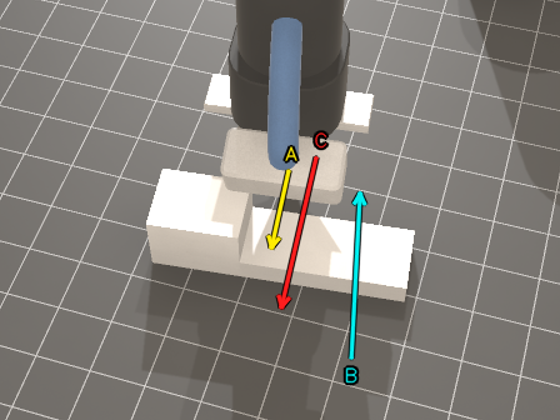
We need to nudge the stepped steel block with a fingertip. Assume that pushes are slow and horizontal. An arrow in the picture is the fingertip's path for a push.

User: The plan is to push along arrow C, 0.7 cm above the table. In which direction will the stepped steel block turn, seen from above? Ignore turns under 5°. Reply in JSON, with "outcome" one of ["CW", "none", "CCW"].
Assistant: {"outcome": "CW"}
